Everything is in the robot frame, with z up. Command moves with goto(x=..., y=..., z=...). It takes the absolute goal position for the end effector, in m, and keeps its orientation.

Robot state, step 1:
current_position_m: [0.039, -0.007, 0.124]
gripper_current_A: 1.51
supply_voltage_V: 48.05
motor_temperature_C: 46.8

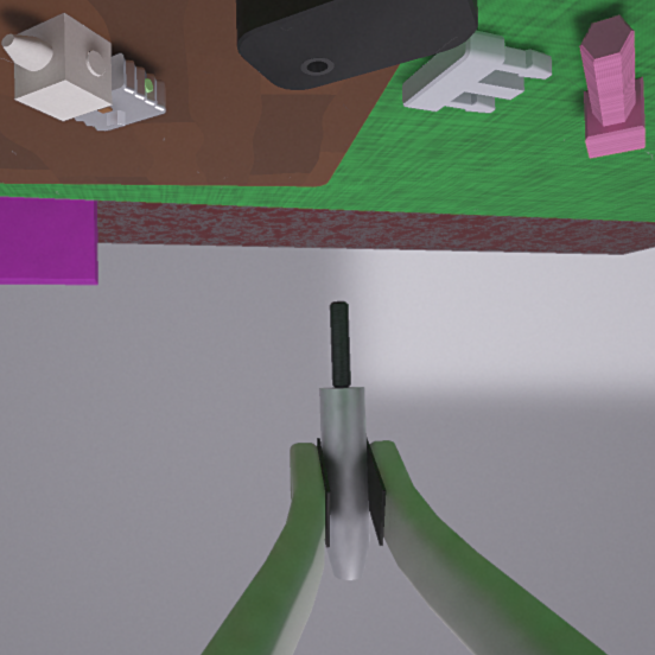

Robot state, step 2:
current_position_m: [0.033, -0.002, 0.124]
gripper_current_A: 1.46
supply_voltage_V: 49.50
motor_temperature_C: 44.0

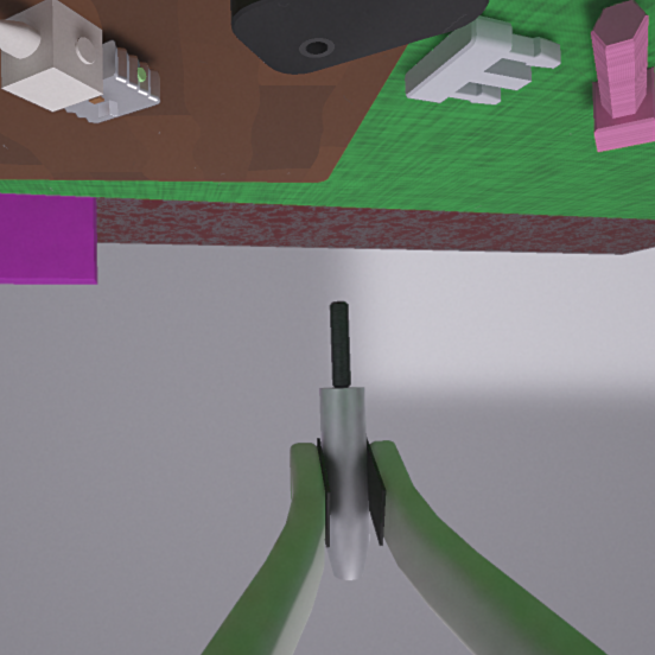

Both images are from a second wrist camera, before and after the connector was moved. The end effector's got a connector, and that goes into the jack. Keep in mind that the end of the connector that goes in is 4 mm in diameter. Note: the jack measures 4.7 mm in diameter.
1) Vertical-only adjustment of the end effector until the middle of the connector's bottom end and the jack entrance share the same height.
goto(x=0.033, y=-0.002, z=0.072)
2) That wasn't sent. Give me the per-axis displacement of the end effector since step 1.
[-0.006, 0.005, 0.000]
